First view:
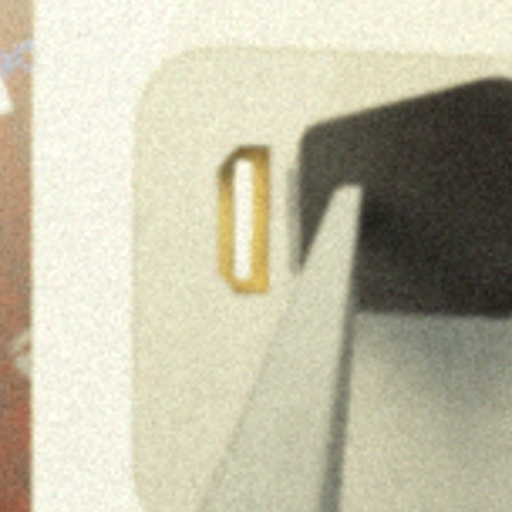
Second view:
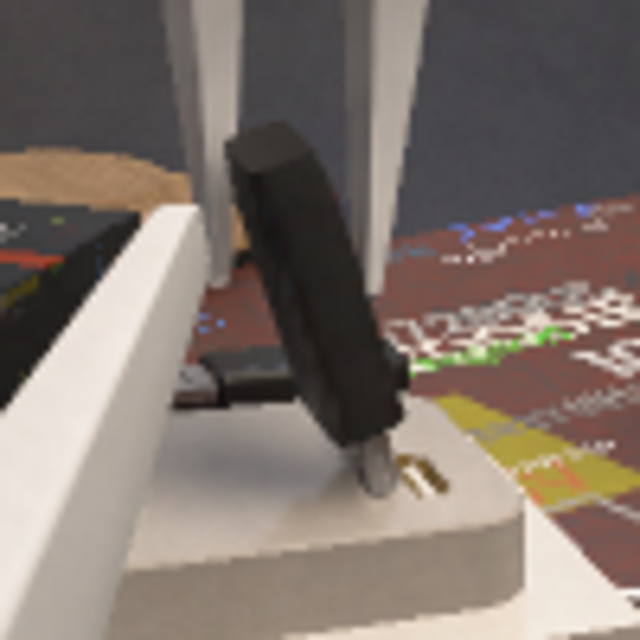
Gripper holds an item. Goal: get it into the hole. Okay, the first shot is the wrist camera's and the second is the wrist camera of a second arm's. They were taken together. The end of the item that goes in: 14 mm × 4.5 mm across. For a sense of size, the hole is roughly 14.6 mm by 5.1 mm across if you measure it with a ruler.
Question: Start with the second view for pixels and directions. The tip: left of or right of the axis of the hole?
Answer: left

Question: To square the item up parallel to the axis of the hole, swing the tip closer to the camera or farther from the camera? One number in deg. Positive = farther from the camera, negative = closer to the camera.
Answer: -9

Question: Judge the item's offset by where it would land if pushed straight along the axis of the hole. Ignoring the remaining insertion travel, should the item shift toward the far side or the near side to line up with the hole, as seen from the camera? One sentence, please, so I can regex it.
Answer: It should shift toward the far side.

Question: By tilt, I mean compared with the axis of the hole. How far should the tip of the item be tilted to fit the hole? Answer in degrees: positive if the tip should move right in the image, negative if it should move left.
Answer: -16°

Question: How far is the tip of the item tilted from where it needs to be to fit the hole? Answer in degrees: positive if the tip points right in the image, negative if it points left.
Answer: +16°
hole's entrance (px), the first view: (243, 220)
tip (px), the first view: (307, 220)
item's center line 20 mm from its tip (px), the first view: (399, 210)
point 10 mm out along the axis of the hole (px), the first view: (249, 222)
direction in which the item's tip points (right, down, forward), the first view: [-0.49, 0.02, 0.87]
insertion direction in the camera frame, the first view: [-0.20, -0.05, 0.98]
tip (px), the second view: (374, 472)
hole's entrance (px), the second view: (420, 475)
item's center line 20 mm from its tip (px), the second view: (329, 335)
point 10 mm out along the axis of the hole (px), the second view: (421, 401)
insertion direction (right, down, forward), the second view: [-0.06, 0.95, 0.30]
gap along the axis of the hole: 1.1 mm
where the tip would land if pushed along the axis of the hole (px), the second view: (373, 480)
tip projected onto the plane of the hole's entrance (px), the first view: (306, 220)
